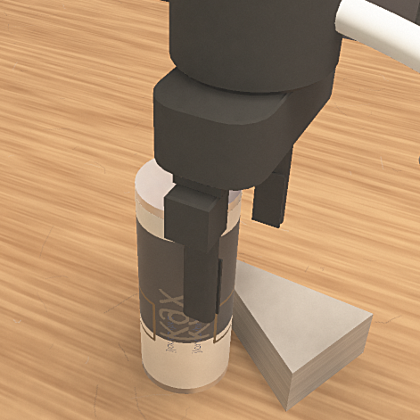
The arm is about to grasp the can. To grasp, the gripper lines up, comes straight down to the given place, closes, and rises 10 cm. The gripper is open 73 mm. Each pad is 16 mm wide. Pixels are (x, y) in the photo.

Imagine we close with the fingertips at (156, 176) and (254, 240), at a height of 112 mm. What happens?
It's held firmly, and lifts cleanly.
